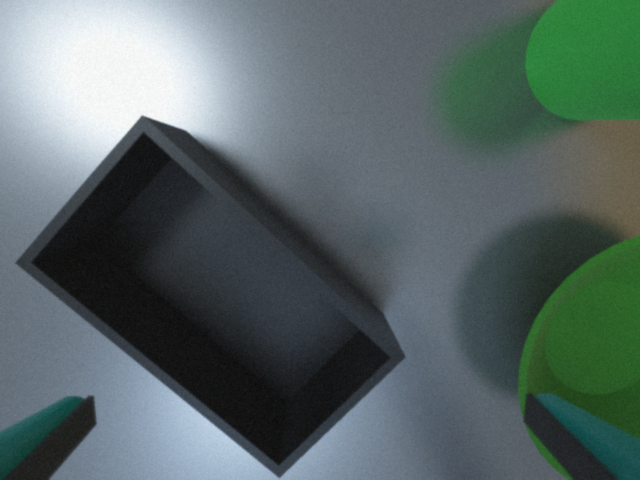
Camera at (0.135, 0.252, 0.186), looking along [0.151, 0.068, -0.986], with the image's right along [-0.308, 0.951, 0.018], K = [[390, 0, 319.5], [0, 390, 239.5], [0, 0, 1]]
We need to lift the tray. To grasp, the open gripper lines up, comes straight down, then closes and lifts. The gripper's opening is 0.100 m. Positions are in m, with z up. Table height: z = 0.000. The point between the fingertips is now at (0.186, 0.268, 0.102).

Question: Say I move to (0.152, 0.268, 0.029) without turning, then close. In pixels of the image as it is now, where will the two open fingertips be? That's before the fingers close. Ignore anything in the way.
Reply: (212, 227) and (459, 227)

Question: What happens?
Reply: It's held firmly, and lifts cleanly.

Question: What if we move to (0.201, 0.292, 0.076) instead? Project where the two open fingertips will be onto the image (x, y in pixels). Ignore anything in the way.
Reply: (207, 424) and (530, 422)

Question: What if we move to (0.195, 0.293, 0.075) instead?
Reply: (218, 406) and (540, 404)

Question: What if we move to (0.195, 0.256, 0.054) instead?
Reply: (132, 342) and (412, 341)
